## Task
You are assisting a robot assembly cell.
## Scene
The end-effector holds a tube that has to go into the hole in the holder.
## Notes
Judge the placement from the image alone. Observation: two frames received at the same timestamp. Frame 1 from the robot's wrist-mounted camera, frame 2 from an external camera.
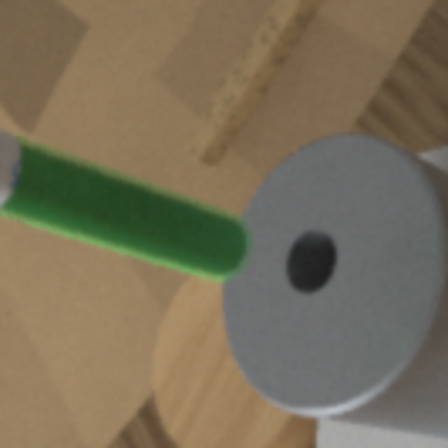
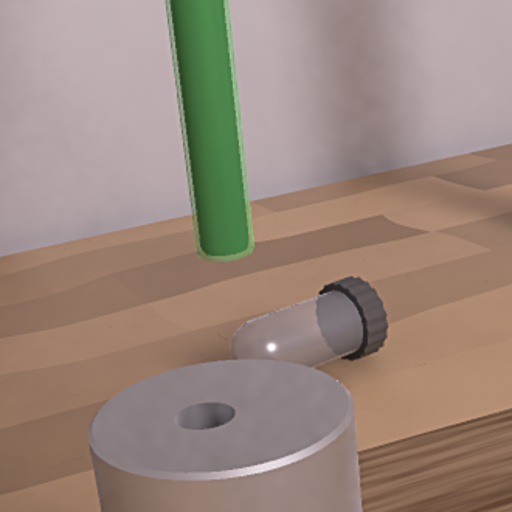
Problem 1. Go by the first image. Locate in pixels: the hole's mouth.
(311, 261)
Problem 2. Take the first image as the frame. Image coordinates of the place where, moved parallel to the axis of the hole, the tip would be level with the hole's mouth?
(338, 285)
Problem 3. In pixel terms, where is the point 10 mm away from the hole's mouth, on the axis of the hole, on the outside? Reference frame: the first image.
(276, 249)
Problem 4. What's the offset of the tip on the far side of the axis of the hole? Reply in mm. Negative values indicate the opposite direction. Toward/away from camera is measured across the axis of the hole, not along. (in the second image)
3.4
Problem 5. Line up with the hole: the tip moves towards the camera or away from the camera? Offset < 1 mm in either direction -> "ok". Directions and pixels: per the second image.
towards
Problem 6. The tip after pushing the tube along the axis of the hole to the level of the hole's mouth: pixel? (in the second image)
(243, 403)
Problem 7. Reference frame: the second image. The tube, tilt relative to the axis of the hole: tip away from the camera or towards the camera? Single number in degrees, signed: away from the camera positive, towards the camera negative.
0.0
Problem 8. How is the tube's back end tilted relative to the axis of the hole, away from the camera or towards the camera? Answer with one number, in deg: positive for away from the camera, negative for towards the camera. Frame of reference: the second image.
0.0
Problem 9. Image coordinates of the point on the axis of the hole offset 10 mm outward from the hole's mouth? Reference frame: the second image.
(198, 365)
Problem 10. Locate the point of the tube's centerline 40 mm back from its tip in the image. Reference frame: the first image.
(24, 181)
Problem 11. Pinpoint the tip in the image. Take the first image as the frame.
(230, 249)
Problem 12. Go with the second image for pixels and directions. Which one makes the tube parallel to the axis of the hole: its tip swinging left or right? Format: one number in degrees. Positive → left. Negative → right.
0.0
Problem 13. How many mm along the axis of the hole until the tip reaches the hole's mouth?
29.2 mm
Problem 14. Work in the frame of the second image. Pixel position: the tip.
(226, 253)
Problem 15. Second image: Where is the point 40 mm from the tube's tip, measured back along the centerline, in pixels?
(198, 17)
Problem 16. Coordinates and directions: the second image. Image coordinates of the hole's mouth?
(204, 415)
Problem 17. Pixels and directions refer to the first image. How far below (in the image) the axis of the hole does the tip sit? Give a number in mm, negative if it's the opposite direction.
2.4
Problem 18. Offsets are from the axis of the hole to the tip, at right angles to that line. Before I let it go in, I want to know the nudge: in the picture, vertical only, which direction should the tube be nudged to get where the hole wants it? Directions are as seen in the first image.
Up
